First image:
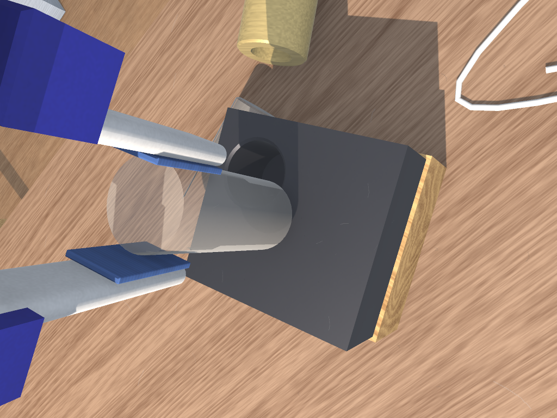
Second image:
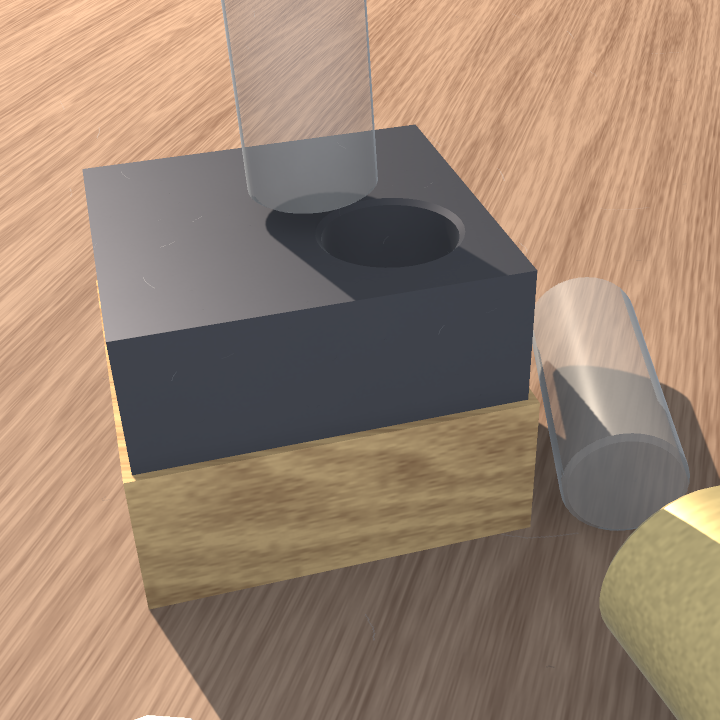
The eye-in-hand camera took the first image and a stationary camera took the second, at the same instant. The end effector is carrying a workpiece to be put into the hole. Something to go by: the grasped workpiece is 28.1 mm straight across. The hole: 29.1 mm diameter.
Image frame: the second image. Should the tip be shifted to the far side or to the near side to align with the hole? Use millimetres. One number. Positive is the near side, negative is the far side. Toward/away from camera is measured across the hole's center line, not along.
11.5
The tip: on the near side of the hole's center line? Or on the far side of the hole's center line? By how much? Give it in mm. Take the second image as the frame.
11.5 mm to the far side
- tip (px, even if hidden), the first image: [261, 214]
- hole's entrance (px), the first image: [253, 173]
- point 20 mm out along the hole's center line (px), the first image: [225, 166]
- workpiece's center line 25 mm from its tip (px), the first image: [227, 211]
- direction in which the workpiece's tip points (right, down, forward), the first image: [0.46, 0.05, 0.89]
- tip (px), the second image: [313, 186]
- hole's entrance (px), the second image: [390, 230]
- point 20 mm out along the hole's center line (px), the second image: [388, 140]
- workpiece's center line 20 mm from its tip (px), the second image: [304, 97]
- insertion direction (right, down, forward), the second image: [0.03, 0.83, 0.56]
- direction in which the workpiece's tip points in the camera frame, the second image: [0.07, 0.82, 0.57]
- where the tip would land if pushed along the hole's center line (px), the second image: [314, 209]
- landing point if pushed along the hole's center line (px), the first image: [268, 215]
